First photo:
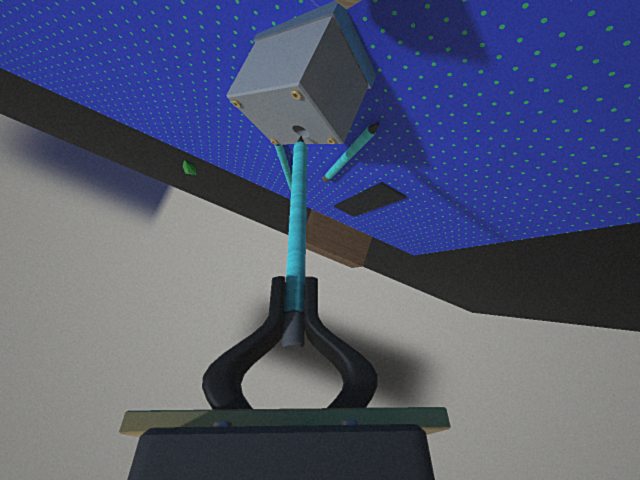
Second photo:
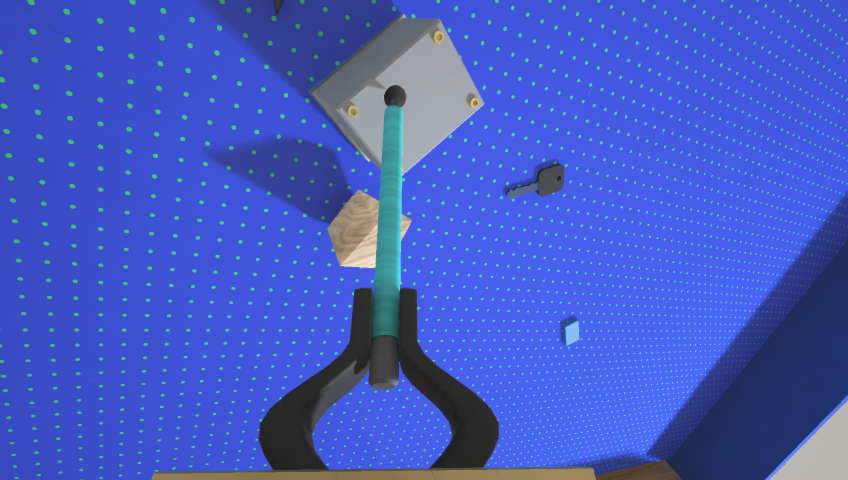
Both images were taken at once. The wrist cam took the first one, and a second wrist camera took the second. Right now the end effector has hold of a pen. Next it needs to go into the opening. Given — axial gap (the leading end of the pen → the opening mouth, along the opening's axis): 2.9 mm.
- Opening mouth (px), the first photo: (300, 131)
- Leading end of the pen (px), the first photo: (301, 136)
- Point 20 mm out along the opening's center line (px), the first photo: (288, 157)
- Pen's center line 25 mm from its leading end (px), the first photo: (300, 161)
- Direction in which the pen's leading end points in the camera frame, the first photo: [-0.02, -0.80, 0.60]
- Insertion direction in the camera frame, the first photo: [0.38, -0.90, 0.20]
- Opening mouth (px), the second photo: (395, 97)
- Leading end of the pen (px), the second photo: (394, 97)
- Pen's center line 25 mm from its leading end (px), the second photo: (392, 132)
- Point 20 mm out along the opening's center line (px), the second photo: (411, 104)
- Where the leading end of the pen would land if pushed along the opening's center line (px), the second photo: (392, 96)
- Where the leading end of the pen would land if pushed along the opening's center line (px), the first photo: (302, 132)

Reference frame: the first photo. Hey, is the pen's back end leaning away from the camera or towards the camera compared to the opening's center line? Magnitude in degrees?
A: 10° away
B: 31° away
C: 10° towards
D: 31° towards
D

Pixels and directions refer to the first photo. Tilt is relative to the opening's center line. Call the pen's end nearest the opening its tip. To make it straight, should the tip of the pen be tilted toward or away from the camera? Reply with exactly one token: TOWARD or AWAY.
TOWARD

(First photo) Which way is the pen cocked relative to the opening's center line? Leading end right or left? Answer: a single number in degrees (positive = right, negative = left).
-13

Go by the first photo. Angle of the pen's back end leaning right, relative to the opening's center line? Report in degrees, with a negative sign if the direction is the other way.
13
